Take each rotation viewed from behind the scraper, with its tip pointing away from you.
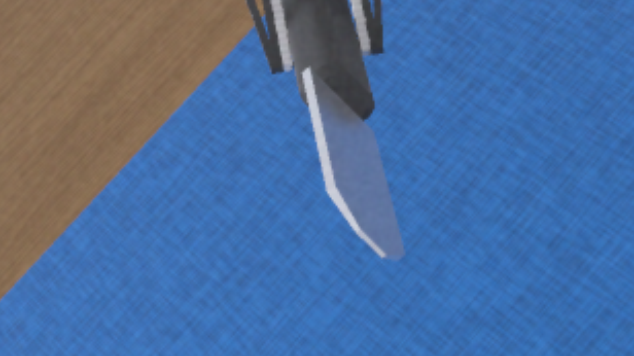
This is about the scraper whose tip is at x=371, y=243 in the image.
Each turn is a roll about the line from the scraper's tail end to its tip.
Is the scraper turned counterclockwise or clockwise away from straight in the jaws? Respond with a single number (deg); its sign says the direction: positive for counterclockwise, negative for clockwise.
-31
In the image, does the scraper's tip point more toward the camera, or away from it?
toward
